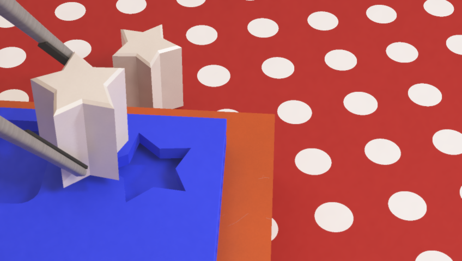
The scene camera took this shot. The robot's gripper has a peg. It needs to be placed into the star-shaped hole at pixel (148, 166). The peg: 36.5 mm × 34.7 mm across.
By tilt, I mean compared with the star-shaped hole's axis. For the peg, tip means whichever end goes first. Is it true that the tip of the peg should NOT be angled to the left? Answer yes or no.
yes
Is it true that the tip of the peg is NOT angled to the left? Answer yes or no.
no
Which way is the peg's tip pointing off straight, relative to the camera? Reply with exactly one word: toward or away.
away
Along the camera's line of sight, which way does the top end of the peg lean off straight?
Toward the camera
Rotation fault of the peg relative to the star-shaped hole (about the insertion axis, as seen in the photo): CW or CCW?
CW
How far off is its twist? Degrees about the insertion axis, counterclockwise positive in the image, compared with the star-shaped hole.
-2
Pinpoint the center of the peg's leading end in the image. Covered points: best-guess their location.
(87, 157)
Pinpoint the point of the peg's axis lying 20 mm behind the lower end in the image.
(83, 125)
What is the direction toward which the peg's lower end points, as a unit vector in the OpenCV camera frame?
[-0.05, 0.68, 0.73]
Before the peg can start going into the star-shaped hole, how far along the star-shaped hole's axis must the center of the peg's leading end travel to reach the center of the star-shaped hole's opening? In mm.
7.0 mm
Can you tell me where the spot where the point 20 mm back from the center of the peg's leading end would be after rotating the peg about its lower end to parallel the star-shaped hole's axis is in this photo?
(82, 124)
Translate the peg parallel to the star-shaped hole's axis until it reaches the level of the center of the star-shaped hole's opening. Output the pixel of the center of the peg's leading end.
(89, 169)
